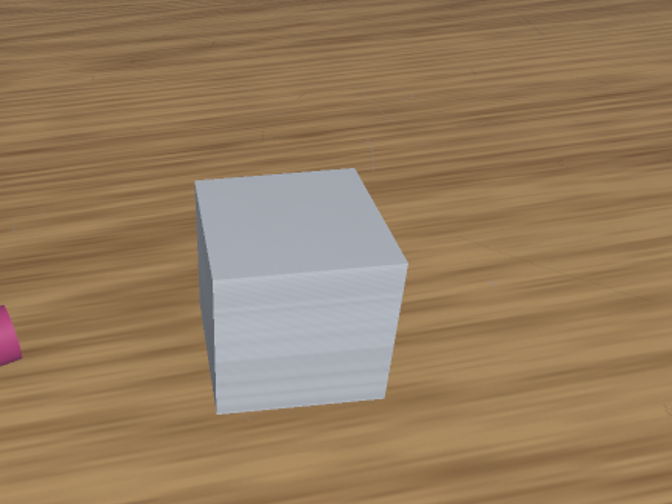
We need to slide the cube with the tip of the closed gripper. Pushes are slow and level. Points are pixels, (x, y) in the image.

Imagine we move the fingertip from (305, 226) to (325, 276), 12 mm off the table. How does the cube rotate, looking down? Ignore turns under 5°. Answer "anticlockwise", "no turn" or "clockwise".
clockwise
